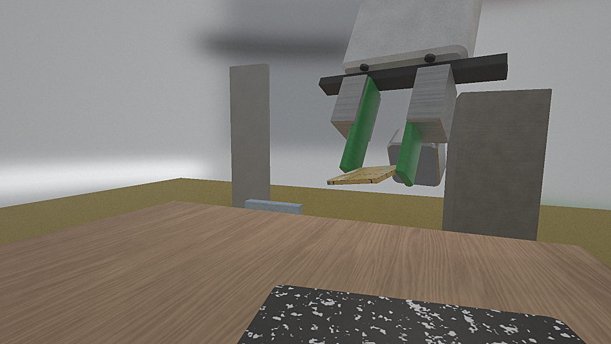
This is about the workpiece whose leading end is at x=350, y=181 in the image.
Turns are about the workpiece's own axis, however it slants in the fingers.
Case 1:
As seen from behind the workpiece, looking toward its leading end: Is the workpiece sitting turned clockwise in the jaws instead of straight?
yes
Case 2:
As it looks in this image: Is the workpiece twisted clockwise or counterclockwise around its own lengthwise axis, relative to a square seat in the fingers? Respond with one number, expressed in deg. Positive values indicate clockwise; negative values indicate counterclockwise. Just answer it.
-8
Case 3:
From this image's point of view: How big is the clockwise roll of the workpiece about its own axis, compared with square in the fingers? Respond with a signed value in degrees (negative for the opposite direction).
-8
